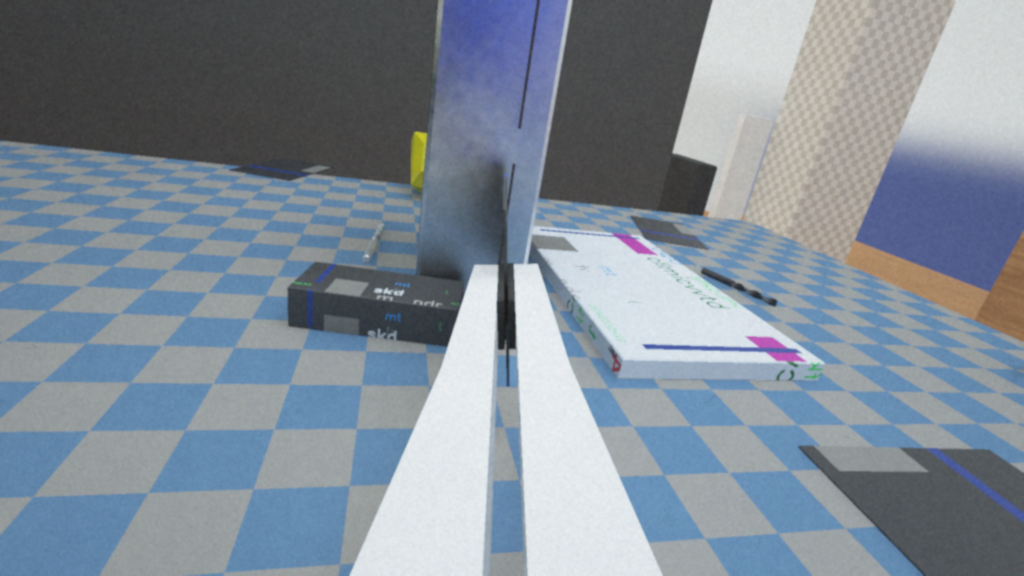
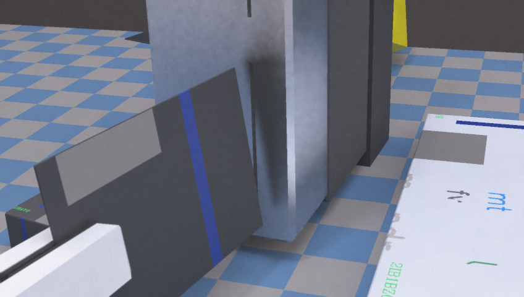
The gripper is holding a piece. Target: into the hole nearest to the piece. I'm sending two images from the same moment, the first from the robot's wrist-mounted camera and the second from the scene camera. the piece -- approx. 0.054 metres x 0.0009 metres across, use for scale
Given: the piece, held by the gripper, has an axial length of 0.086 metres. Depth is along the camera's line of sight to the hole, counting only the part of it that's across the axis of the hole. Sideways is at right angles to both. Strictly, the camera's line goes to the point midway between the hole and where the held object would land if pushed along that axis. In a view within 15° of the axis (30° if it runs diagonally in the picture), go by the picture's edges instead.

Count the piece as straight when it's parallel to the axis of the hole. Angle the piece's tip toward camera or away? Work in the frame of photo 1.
toward

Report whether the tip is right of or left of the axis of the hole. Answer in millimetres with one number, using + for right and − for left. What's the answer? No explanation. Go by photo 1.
0

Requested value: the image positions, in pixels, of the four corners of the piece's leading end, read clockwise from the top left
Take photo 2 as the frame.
[233, 71], [236, 71], [262, 220], [260, 220]

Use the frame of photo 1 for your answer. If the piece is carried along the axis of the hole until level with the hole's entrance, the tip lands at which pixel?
[505, 224]

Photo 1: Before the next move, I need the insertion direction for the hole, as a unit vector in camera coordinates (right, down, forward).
[-0.12, -0.39, 0.91]

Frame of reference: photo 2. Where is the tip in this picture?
[248, 148]

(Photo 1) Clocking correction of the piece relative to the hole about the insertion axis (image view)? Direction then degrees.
CW 9 deg

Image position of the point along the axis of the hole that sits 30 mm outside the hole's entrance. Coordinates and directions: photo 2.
[214, 180]

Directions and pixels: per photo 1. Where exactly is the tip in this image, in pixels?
[506, 227]

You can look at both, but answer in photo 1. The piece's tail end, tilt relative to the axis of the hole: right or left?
left

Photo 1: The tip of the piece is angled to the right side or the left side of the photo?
It is angled to the right side.

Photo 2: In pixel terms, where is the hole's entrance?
[254, 142]

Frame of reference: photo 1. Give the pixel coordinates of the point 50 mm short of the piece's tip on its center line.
[506, 263]

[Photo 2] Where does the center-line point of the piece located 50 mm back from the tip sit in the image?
[155, 211]

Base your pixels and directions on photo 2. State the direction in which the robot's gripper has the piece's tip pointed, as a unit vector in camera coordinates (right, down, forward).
[0.49, -0.34, 0.80]

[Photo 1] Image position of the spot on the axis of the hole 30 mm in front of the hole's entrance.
[513, 245]

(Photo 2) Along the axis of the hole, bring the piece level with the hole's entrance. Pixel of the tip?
[254, 142]

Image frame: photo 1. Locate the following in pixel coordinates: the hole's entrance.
[505, 224]

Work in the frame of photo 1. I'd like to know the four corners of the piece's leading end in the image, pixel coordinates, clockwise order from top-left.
[504, 168], [506, 168], [508, 282], [506, 282]

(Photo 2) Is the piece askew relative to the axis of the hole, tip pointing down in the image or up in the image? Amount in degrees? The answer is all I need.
down, 6°

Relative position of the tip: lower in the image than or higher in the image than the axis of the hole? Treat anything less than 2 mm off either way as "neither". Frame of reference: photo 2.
neither
